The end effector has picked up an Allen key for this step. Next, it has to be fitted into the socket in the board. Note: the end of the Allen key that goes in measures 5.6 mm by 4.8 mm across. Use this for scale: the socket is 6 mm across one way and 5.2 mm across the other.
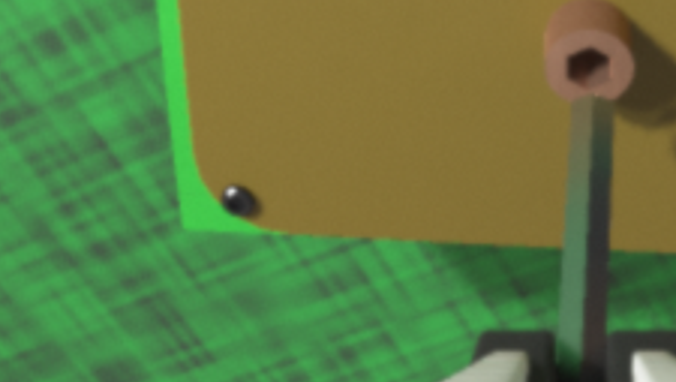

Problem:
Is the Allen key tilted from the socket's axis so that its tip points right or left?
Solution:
right

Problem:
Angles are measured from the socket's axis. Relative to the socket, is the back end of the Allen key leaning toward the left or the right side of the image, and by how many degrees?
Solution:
Toward the left side, 2 degrees

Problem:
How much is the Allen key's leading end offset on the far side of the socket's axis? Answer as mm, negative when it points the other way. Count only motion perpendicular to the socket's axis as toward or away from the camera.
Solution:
2

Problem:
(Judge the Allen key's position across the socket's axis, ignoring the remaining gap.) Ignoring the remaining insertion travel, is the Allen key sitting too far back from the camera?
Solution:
Yes.

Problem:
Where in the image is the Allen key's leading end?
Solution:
(593, 106)

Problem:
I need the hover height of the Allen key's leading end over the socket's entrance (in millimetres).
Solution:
5 mm

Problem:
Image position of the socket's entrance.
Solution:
(589, 68)

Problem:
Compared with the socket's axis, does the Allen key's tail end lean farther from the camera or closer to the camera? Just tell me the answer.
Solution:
farther

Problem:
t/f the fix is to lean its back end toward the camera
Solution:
true

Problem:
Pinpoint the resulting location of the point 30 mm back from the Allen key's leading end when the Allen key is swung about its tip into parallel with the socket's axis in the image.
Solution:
(594, 276)

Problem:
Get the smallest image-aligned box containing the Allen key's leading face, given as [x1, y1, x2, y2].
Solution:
[571, 91, 614, 121]

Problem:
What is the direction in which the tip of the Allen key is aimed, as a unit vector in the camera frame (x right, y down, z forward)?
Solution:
[0.04, -0.80, 0.60]

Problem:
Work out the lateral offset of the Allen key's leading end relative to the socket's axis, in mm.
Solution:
2 mm
